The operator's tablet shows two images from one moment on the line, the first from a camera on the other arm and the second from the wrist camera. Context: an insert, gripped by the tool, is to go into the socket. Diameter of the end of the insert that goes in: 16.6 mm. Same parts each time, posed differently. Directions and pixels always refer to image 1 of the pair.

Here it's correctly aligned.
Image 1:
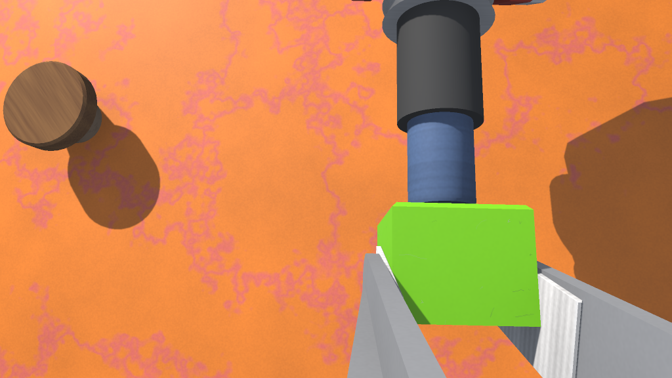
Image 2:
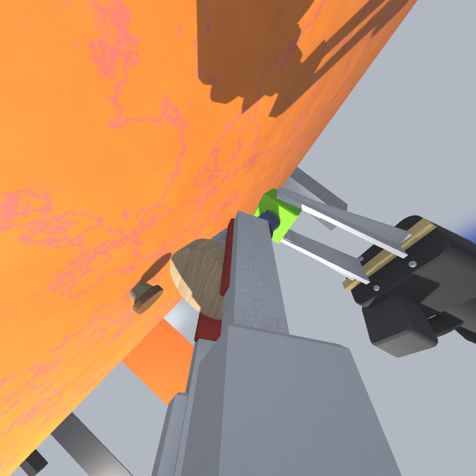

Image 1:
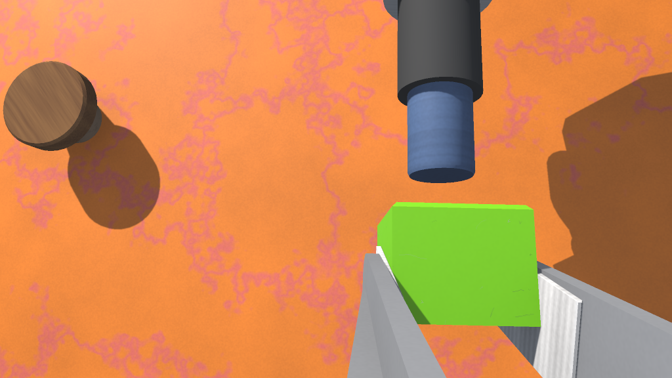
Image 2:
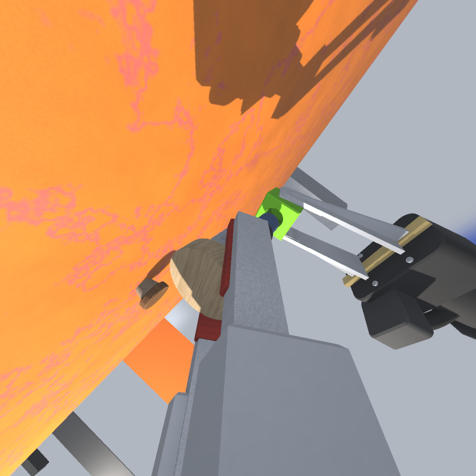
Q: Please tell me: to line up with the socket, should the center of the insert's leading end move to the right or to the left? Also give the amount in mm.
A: 0 mm
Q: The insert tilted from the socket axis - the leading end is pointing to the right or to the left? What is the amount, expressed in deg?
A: 0°
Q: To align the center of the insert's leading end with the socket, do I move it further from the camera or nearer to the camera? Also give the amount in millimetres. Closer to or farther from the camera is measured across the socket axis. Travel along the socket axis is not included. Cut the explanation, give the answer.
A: 0 mm
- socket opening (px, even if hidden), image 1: (441,214)

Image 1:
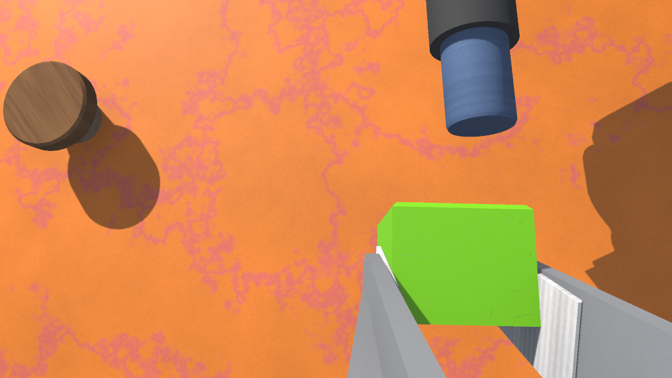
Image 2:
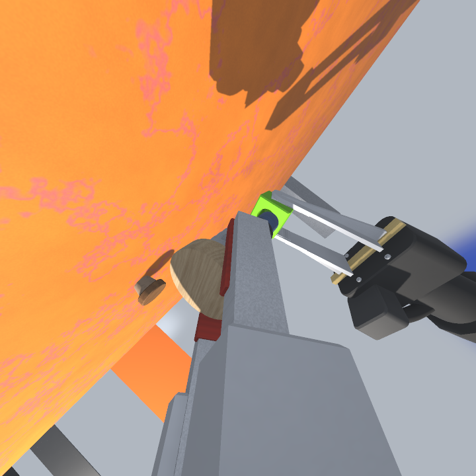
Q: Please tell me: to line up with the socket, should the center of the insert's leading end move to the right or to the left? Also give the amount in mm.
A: 10 mm left
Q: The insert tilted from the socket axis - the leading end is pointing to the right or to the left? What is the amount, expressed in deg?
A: 3° right
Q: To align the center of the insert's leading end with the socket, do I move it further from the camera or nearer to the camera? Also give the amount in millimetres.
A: 4 mm further
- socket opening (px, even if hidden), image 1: (441,214)

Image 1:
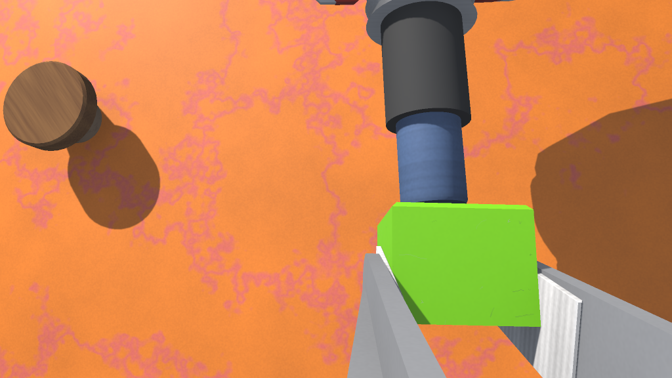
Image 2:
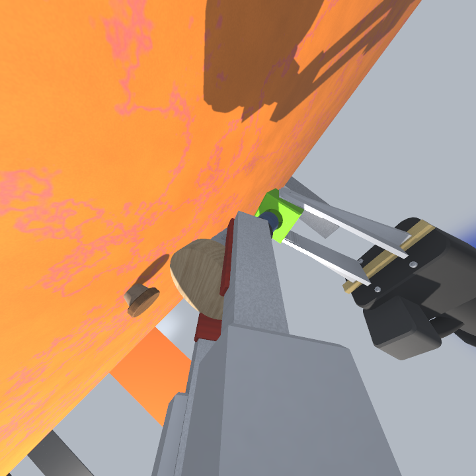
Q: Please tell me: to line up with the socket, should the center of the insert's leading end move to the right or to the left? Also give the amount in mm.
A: 2 mm right
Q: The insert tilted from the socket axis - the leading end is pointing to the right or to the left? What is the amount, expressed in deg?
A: 3° right
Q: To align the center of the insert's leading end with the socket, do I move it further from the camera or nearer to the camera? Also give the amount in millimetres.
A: 1 mm nearer
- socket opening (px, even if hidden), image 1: (441,214)

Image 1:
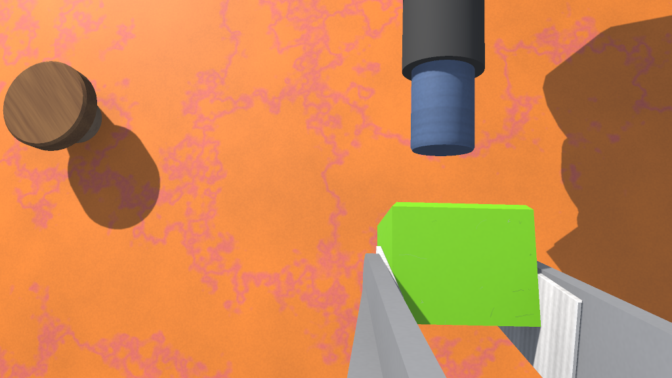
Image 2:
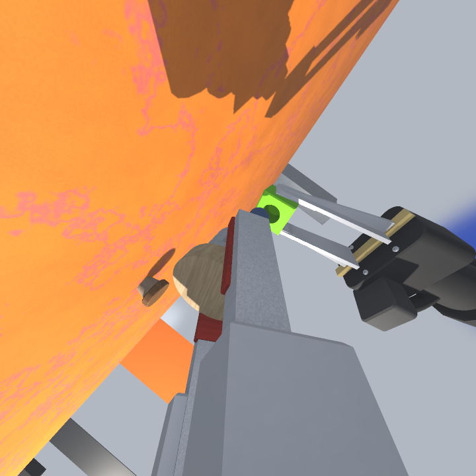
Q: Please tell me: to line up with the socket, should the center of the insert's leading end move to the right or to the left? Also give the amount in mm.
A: 0 mm
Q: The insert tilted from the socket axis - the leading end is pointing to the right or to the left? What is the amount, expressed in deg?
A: 2° left
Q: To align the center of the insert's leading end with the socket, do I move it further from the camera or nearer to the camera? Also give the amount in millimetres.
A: 5 mm nearer
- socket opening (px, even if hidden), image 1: (441,214)

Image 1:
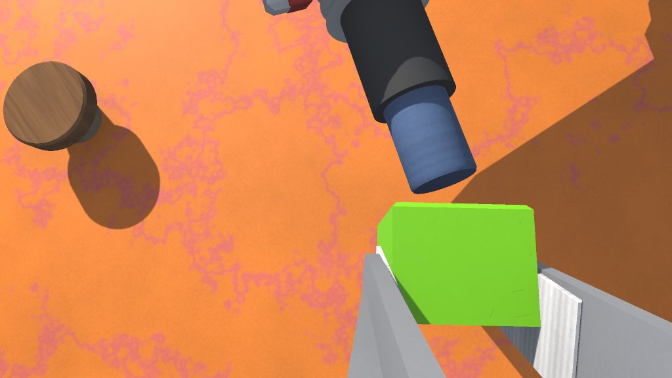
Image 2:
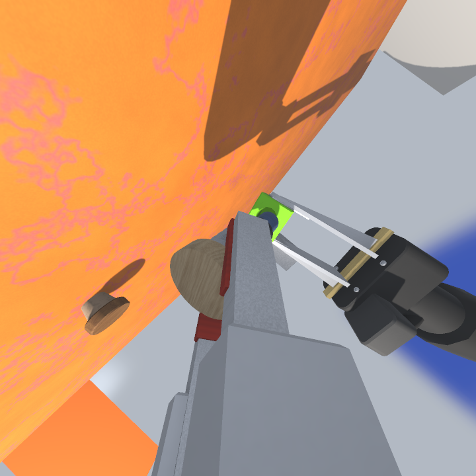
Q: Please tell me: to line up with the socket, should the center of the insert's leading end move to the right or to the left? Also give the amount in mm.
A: 1 mm left
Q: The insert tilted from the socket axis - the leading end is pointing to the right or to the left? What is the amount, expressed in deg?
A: 19° right
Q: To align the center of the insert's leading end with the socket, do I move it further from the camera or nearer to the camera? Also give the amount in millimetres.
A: 4 mm further
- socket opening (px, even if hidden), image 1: (441,214)
